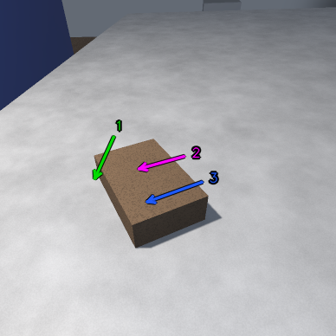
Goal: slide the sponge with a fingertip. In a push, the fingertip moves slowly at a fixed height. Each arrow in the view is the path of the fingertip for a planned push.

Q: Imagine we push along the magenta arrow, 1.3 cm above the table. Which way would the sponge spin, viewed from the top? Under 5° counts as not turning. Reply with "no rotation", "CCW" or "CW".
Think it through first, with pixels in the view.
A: The push goes from (184, 156) to (139, 168).
In the view, it goes mostly left.
The center of mass is at (145, 185).
The push's line passes above the center of mass.
Pushing left, above the center of mass, turns it counterclockwise.
Answer: CCW
